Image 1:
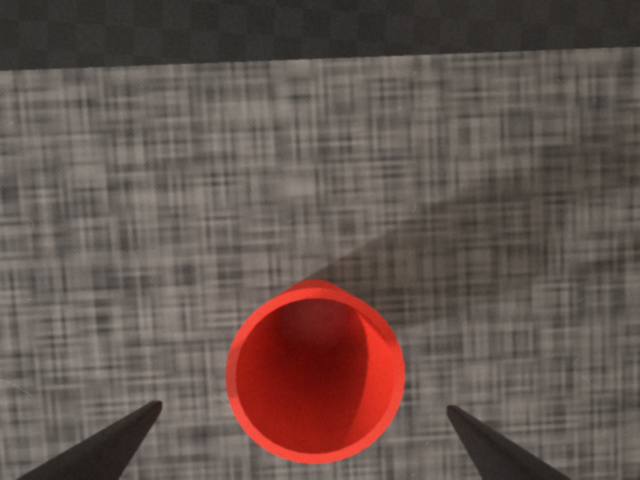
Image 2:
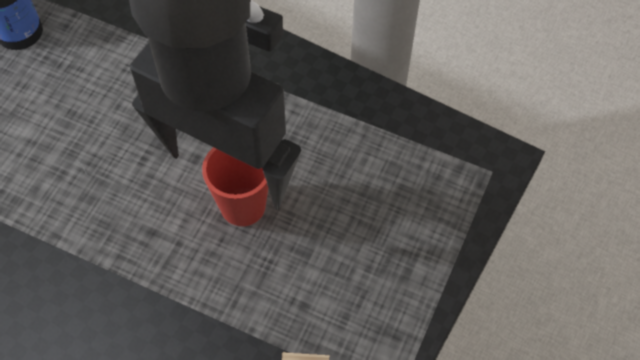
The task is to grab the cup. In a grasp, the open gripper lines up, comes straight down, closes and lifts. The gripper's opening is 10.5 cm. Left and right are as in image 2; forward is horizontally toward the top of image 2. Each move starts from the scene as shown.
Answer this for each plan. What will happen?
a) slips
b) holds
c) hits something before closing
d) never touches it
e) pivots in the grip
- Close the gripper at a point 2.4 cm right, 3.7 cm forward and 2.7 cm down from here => a
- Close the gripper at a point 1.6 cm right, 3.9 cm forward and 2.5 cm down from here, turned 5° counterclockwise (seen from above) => a
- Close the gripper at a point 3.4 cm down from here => b
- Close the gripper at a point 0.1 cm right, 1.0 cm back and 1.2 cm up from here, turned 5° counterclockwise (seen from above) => d
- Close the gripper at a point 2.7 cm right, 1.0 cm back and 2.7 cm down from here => c
